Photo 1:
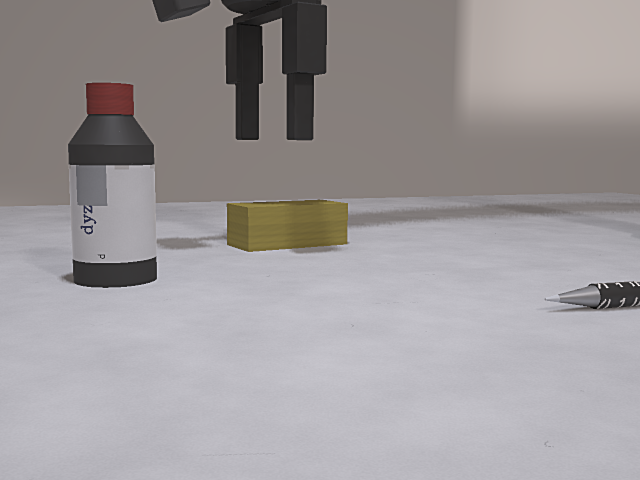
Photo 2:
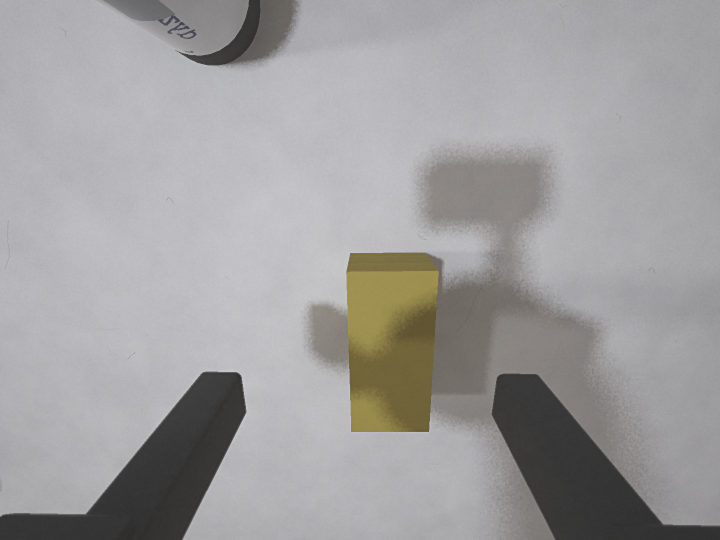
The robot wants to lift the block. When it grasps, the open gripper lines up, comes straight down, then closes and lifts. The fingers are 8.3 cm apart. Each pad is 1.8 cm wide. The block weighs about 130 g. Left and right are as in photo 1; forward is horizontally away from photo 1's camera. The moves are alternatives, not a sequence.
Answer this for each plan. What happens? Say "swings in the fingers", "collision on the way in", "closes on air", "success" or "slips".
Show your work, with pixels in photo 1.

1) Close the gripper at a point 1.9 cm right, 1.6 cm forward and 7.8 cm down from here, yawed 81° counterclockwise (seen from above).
Open fingertips: (248, 234) and (340, 231)
Their height above the table: 1.1 cm
Way in: a finger hits the block at (339, 202).
Answer: collision on the way in

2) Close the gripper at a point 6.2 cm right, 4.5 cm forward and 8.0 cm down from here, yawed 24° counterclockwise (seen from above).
Open fingertips: (307, 227) and (384, 235)
Their height above the table: 0.9 cm
Way in: clear.
The fingers overlap it by 2.7 cm from their tips.
They meet a corner or a slope.
That's too steep for friction to hold.
Answer: slips

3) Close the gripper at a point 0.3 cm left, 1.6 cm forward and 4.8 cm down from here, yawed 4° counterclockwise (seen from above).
Open fingertips: (246, 194) and (296, 201)
Their height above the table: 4.1 cm
Way in: clear.
Between the pads: nothing. They close 0.5 cm short of it.
Answer: closes on air

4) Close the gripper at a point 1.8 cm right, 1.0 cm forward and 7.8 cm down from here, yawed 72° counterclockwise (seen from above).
Open fingertips: (245, 234) and (341, 233)
Their height above the table: 1.1 cm
Way in: a finger hits the block at (346, 203).
Answer: collision on the way in

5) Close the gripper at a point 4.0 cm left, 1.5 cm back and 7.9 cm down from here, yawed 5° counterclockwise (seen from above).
Open fingertips: (198, 232) and (246, 244)
Their height above the table: 1.0 cm
Way in: clear.
Between the pads: nothing. They close 0.6 cm to the side of it.
Answer: closes on air
